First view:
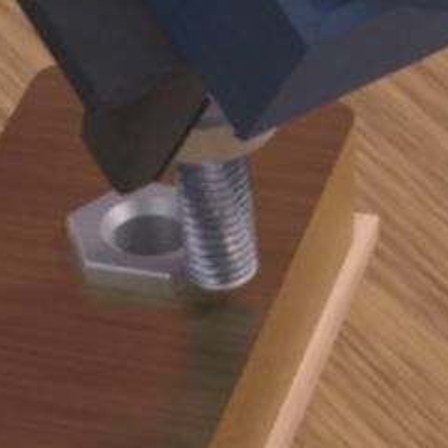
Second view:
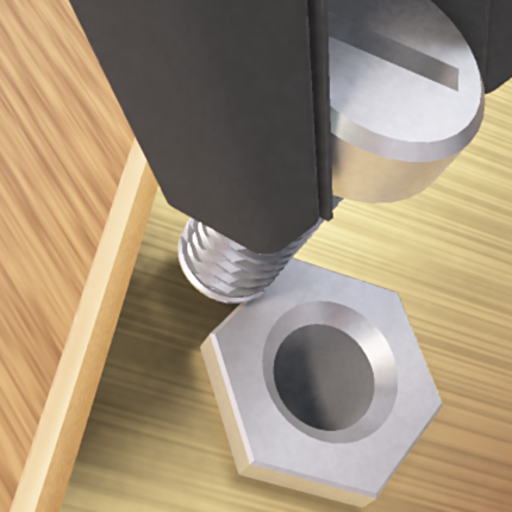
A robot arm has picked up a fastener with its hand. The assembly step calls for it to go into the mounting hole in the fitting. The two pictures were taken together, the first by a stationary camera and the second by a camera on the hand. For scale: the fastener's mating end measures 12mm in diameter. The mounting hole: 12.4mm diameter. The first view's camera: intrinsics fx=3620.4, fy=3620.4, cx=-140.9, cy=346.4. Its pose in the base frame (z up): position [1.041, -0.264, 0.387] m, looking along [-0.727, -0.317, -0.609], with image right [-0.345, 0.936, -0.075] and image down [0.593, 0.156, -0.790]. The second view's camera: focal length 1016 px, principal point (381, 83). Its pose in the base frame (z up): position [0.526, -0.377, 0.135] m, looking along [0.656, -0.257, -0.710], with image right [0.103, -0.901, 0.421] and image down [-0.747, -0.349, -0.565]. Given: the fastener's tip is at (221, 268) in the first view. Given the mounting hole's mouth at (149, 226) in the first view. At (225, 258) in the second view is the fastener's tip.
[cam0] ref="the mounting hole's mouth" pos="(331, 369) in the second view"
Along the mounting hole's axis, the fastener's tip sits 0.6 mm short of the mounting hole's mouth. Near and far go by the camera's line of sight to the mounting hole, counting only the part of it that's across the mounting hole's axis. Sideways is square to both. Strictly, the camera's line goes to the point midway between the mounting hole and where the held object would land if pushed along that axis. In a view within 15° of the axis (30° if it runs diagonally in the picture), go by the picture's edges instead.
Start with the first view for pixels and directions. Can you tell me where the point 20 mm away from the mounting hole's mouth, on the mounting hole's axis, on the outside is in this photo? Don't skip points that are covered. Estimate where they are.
(146, 126)

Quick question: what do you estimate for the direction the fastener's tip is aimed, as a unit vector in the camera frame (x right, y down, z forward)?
[0.14, 0.75, 0.64]

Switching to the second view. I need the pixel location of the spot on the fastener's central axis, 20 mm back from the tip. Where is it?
(297, 161)

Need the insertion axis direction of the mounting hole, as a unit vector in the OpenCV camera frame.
[-0.42, 0.57, 0.71]

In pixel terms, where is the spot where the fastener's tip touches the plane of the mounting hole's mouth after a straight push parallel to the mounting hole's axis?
(223, 260)

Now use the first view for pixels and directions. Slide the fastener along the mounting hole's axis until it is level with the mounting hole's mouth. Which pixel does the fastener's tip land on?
(221, 271)

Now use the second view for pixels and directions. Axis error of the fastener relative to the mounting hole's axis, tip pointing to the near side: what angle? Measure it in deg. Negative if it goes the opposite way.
+5

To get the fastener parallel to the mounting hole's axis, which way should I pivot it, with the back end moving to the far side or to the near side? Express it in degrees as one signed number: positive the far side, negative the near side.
-5

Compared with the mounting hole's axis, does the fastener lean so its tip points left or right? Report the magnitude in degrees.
0°

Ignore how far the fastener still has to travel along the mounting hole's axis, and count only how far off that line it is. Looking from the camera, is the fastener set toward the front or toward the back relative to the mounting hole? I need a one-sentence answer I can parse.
It is set toward the back.

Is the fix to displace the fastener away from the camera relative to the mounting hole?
No
